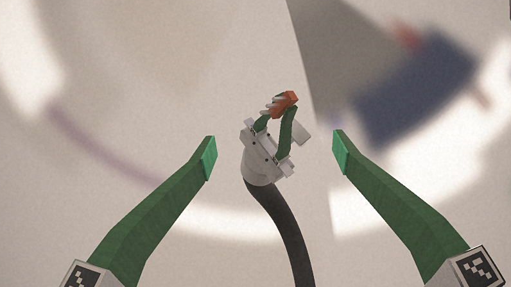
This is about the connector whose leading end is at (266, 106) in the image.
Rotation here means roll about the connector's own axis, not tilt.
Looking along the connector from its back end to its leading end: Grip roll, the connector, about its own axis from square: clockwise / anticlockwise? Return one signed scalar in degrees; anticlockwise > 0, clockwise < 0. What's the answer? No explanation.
+7
